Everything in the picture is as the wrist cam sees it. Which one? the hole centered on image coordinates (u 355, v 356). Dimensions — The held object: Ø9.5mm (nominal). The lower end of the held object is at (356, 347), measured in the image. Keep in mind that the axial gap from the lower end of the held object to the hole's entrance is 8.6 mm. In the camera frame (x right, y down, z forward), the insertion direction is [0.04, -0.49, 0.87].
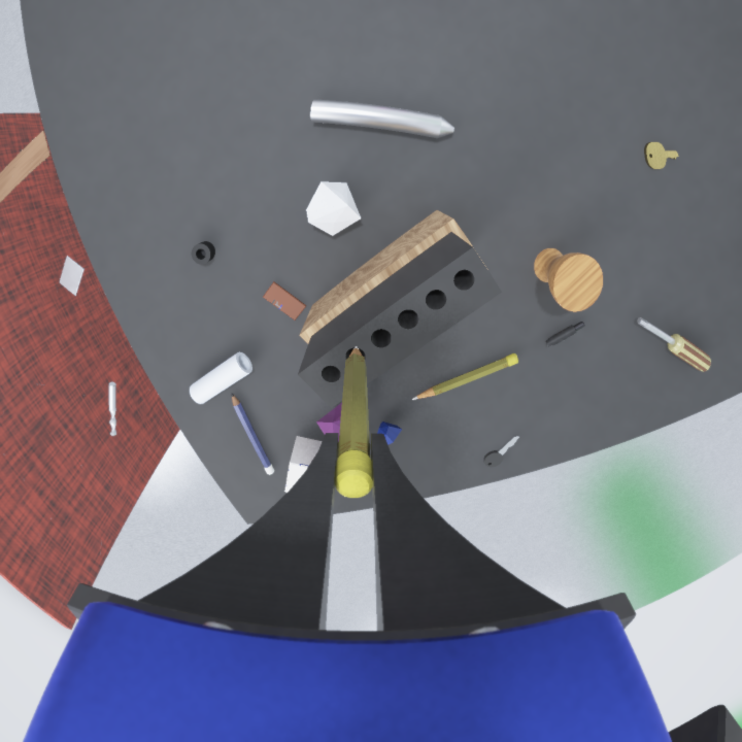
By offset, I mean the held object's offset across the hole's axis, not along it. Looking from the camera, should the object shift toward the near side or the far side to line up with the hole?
Far side
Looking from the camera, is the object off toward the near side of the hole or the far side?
Near side
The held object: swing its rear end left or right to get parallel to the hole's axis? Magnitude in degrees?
Left, 1°
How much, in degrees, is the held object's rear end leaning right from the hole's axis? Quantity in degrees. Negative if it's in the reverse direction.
1
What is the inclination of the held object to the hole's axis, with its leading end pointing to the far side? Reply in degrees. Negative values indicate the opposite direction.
6
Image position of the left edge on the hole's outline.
(345, 355)
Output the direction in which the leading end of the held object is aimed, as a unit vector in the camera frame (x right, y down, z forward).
[0.01, -0.39, 0.92]
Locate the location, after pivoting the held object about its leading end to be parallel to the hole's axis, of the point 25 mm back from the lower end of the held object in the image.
(353, 372)
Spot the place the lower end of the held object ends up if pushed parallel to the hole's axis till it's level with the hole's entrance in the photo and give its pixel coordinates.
(356, 339)
